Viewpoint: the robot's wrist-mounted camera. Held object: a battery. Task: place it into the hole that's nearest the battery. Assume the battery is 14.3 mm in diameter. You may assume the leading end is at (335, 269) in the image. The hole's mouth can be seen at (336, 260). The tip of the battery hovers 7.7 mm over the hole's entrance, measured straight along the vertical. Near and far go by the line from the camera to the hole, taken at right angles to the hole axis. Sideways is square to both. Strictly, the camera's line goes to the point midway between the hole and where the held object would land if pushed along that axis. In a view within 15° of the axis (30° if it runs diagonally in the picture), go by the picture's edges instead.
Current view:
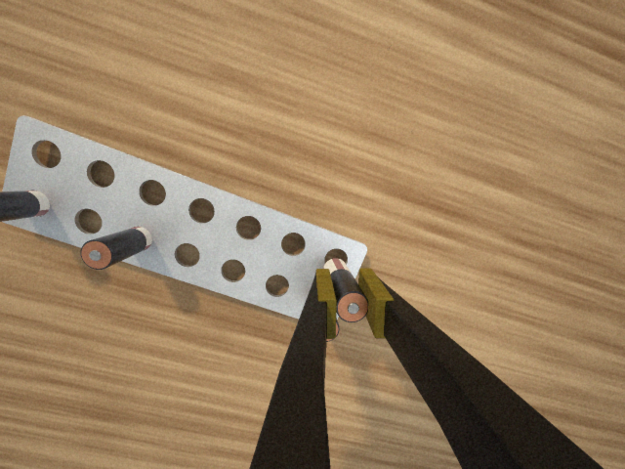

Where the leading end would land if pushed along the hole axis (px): (333, 265)
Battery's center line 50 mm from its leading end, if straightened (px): (352, 307)
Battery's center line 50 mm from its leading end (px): (352, 307)
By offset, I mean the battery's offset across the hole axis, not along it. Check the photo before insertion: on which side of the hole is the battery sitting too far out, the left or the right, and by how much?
The left, 3.2 mm
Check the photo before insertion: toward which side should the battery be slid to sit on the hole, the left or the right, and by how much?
The right, 3.2 mm
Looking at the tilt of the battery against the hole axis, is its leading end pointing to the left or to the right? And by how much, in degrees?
0°
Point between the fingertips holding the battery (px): (343, 283)
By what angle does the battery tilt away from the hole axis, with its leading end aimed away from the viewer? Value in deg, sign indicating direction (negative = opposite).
0
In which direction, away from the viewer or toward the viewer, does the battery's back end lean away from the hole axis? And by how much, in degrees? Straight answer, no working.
0°
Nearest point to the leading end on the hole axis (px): (338, 263)
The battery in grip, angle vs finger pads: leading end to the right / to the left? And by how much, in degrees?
Left, 3°
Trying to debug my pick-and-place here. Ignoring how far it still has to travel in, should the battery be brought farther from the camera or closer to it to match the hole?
Closer
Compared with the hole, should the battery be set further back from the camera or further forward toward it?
Further forward
